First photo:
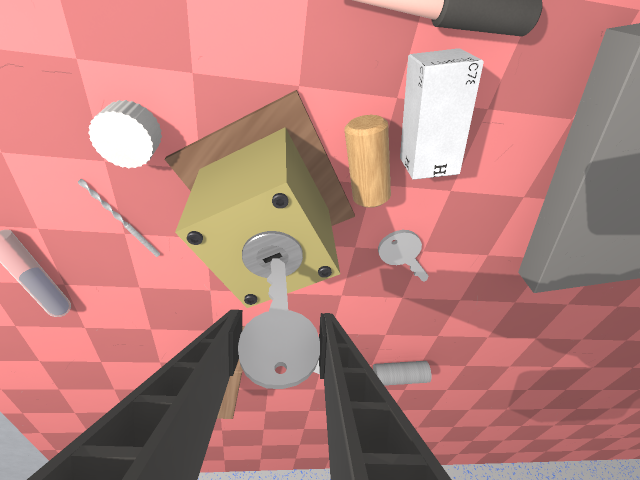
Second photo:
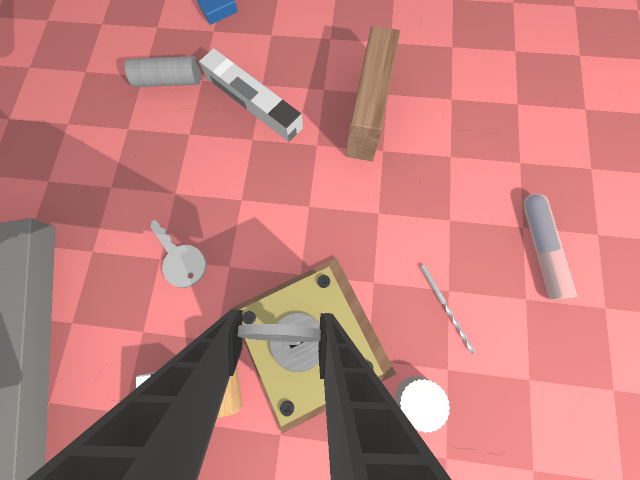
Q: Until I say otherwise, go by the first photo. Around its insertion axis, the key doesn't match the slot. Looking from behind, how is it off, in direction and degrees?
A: Clockwise by 28°
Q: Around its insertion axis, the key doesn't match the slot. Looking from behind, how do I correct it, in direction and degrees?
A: Counter-clockwise by 28°
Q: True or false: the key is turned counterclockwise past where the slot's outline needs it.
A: False
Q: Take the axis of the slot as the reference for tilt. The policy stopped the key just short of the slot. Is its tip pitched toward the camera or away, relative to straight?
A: Its tip is pitched toward the camera.
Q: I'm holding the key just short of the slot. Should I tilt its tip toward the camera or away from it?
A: Away from the camera.
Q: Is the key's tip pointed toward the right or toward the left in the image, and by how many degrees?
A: Toward the left, 3°
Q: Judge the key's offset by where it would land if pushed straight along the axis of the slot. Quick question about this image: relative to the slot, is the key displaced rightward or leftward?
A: It's displaced rightward.
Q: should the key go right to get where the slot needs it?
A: no
